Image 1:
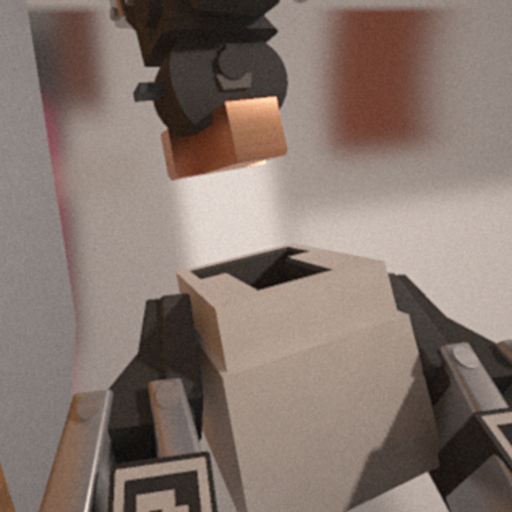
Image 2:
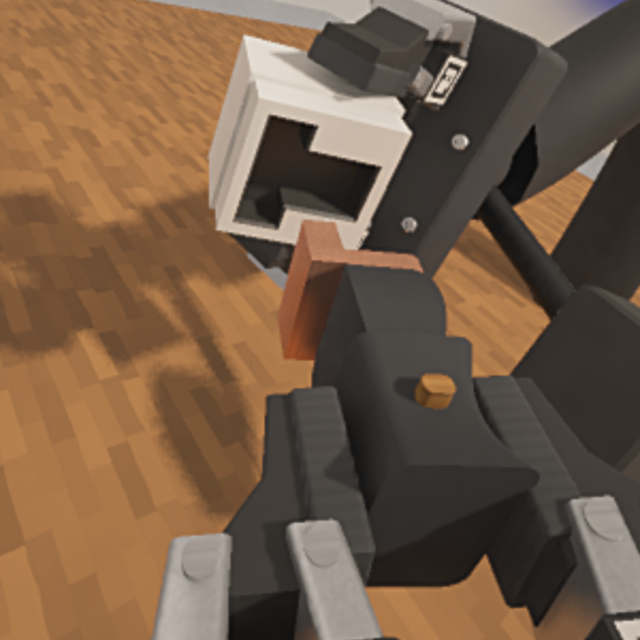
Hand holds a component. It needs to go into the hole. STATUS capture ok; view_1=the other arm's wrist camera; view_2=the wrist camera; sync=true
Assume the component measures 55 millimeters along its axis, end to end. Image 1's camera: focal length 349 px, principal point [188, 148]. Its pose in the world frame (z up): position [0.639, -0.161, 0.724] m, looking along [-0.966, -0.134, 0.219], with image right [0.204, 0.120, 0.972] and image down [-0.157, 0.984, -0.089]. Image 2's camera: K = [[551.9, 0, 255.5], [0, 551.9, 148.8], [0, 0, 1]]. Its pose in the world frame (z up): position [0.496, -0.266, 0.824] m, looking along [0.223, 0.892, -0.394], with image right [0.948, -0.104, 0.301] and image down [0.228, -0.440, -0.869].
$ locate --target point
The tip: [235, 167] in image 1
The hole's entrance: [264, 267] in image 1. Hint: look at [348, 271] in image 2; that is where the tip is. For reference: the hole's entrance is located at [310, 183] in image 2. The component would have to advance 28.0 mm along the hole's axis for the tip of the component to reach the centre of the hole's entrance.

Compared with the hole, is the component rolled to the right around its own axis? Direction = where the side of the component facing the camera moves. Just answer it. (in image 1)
Yes
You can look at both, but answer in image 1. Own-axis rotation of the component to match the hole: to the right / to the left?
Left
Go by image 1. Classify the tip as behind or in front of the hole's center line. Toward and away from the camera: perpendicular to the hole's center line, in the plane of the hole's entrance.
In front
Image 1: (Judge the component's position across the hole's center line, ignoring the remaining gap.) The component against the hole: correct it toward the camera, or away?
away
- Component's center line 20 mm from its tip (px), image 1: [220, 94]
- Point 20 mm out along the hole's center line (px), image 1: [249, 194]
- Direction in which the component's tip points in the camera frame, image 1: [0.19, 0.97, -0.13]
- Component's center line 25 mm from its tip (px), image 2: [376, 360]
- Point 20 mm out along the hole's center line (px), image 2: [324, 229]
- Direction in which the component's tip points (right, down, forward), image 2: [-0.08, -0.50, 0.86]
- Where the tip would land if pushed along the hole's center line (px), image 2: [325, 201]
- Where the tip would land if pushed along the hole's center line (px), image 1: [257, 275]
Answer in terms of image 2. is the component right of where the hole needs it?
yes
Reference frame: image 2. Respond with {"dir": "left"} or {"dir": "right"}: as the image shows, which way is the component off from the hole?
{"dir": "right"}
